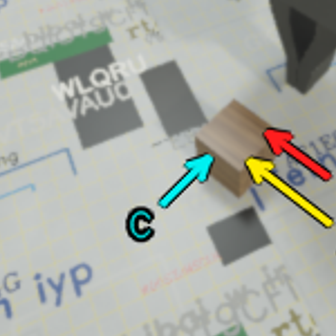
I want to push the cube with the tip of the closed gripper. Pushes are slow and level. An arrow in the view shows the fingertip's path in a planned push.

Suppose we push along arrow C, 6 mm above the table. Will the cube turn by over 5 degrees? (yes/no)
yes
